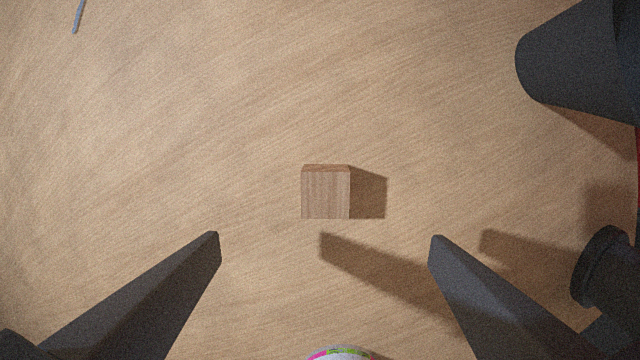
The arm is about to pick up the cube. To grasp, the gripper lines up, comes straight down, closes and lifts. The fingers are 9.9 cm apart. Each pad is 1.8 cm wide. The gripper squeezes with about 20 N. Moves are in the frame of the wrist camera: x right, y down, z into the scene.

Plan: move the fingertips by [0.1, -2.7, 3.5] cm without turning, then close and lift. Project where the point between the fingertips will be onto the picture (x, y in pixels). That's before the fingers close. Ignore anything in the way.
[325, 189]

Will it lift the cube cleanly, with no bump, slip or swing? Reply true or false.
true

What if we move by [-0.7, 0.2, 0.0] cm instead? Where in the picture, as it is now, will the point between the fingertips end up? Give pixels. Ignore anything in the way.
[309, 255]

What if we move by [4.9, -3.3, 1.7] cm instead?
[416, 179]
